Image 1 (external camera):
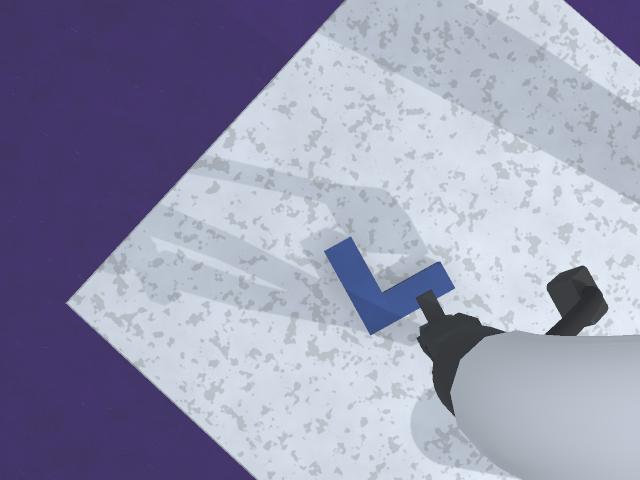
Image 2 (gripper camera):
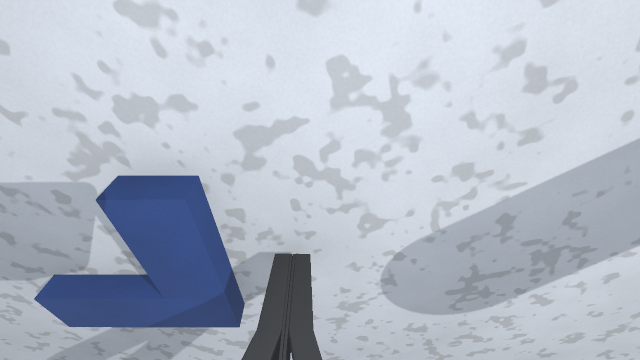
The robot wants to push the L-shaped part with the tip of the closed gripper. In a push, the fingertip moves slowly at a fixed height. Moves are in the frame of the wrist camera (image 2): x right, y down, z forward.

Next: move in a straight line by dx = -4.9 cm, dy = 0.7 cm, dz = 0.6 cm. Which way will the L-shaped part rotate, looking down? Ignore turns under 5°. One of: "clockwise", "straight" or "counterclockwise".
straight
